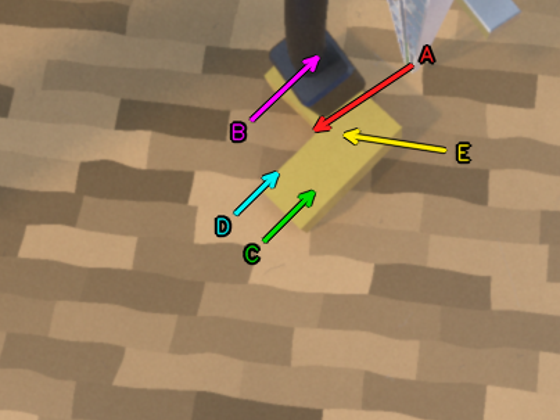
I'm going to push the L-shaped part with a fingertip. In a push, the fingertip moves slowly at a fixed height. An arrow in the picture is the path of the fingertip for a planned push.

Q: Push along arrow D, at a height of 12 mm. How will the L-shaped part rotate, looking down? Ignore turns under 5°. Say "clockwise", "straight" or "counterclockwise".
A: straight
